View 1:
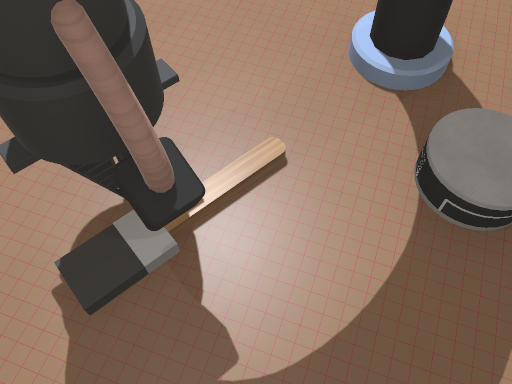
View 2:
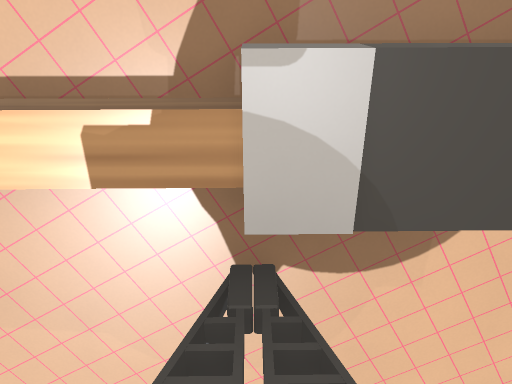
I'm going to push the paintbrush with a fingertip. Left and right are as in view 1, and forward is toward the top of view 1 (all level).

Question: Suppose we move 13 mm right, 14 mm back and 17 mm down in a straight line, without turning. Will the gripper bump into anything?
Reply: Yes.
